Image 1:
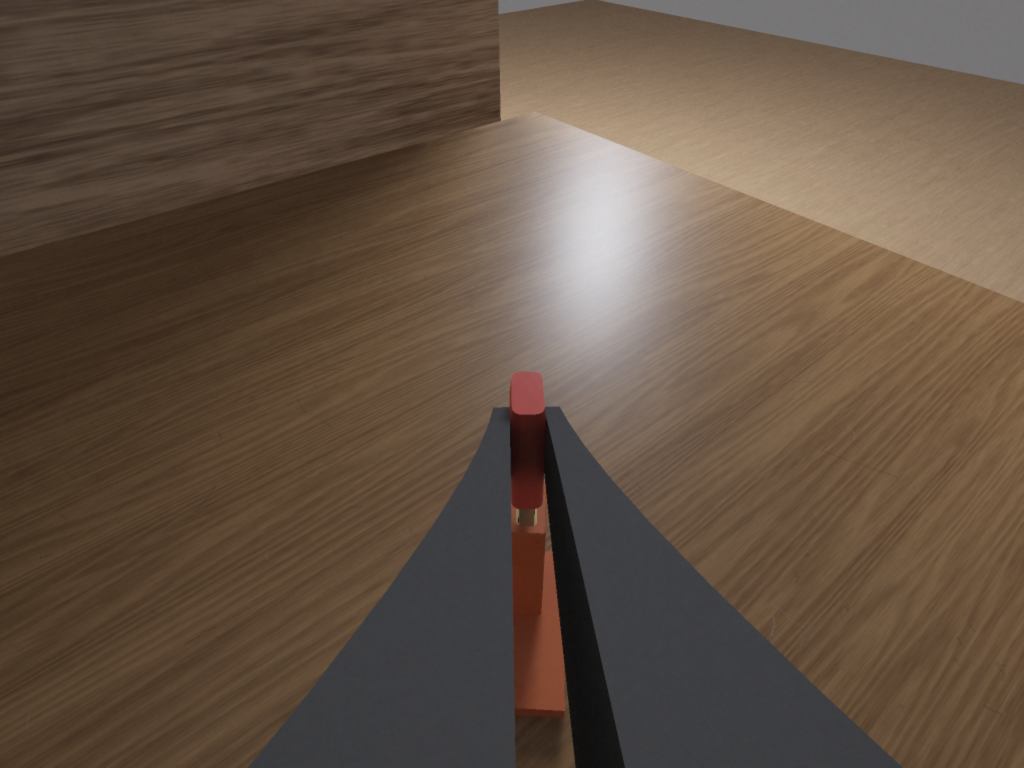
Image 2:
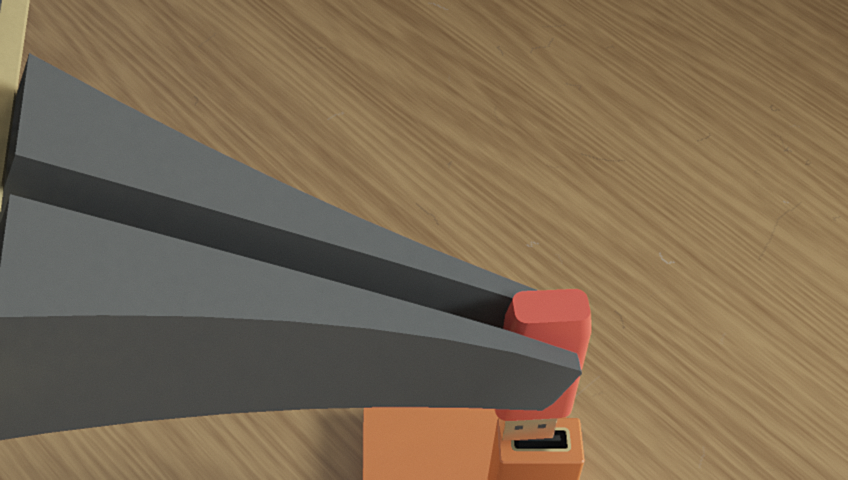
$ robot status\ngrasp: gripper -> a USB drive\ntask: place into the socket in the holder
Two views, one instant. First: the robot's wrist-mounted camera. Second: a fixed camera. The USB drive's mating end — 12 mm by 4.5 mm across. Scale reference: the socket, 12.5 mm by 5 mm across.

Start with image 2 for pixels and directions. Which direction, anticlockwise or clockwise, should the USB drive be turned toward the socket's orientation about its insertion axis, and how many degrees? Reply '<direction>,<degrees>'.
clockwise,4
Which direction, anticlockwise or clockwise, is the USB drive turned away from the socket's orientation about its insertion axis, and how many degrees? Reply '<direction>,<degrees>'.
anticlockwise,4
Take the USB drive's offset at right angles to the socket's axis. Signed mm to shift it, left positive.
-3.6 mm
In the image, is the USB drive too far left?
Yes
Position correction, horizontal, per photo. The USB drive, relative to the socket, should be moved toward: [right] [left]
Right
